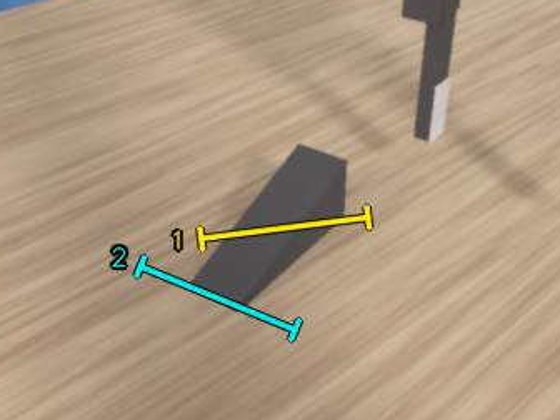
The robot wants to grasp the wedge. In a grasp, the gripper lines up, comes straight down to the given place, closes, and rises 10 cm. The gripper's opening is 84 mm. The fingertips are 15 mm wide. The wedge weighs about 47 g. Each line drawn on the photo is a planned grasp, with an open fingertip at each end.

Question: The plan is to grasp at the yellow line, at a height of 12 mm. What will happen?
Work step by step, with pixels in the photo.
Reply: Open fingertips: [201, 238] and [367, 217]
Way in: clear.
The fingers overlap it by 18 mm from their tips.
They meet a corner or a slope.
That's too steep for friction to hold.
Answer: It slips out of the fingers as they lift.
